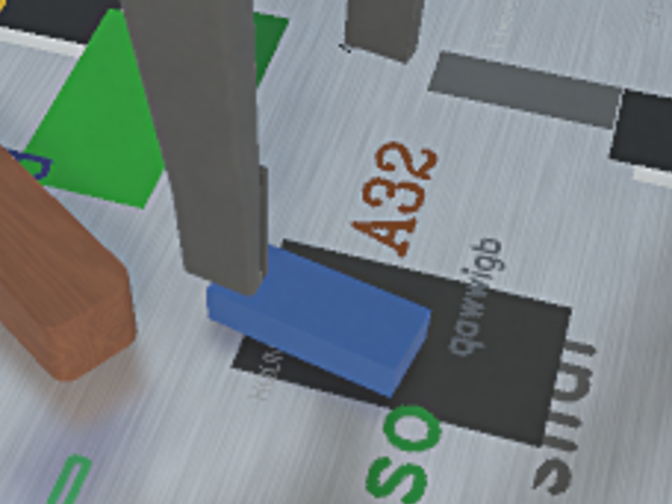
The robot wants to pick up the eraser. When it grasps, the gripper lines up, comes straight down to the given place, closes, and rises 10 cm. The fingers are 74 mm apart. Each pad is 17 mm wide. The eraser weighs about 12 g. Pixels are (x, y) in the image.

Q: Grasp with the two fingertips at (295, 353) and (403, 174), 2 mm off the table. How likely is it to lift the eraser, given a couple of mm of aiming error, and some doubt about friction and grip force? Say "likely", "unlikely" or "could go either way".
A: could go either way
